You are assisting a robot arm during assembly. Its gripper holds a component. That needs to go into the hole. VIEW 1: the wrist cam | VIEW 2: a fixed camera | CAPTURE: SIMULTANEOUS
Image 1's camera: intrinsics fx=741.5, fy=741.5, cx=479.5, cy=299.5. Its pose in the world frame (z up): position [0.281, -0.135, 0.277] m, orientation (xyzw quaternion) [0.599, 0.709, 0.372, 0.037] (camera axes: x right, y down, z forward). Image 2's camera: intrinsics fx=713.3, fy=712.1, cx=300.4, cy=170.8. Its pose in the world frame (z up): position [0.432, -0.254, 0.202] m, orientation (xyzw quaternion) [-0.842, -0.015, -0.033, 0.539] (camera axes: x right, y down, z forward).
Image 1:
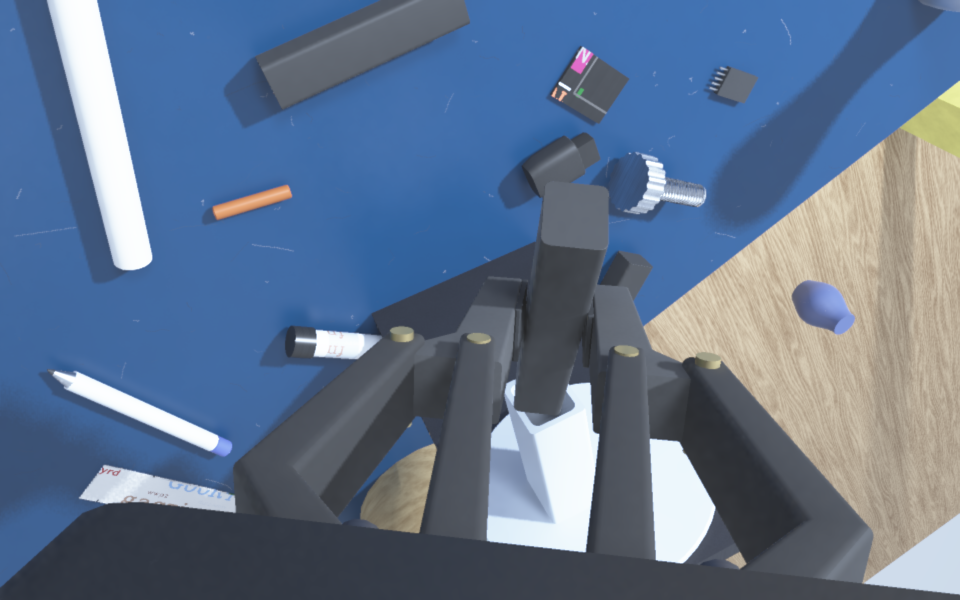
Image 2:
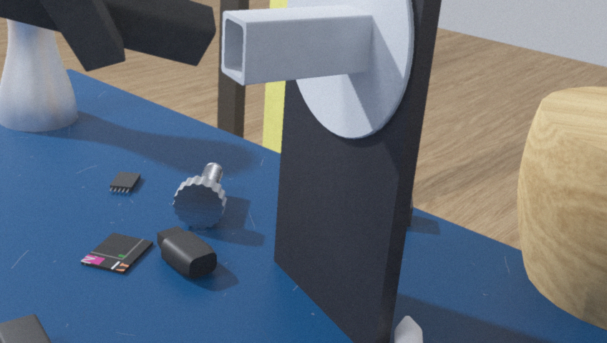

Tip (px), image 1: (538, 386)
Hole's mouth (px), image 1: (542, 397)
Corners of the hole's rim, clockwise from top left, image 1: (508, 387), (549, 368), (578, 407), (534, 428)
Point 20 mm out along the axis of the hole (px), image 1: (533, 354)
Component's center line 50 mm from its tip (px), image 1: (559, 290)
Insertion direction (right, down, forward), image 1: [0.19, 0.71, 0.67]
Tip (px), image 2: (203, 36)
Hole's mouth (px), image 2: (233, 48)
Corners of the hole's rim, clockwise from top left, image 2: (225, 16), (243, 26), (241, 79), (223, 67)
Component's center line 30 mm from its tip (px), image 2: (117, 13)
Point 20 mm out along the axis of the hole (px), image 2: (180, 52)
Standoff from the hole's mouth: 12.3 mm
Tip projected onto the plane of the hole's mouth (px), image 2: (236, 34)
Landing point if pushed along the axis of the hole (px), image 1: (544, 412)
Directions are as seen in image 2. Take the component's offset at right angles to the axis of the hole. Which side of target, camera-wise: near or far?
Near.
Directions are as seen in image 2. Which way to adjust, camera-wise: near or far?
Far.
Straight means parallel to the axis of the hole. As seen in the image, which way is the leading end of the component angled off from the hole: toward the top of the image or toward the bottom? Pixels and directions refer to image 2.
bottom
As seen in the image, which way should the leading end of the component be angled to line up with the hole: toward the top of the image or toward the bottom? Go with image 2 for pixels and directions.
top
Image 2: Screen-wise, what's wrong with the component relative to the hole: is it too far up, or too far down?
It's too far up on the screen.
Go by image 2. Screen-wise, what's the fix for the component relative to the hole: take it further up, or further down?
Take it further down on the screen.
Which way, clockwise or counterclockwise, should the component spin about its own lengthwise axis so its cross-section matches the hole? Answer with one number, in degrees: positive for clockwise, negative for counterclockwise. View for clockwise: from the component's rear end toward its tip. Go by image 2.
-30
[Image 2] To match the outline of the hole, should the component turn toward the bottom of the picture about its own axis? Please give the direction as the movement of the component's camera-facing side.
No
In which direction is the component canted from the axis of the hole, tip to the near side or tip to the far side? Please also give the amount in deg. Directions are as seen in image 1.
Far side, 14°
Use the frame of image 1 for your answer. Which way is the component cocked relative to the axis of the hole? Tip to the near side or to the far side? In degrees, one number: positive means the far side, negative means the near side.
14
